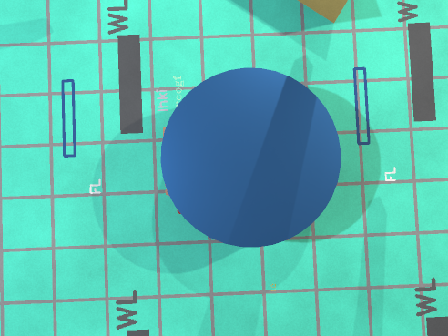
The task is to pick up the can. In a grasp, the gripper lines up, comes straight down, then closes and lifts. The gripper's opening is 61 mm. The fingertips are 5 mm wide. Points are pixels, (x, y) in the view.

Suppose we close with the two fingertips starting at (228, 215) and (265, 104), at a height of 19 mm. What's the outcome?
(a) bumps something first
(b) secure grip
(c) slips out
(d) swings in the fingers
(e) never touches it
a
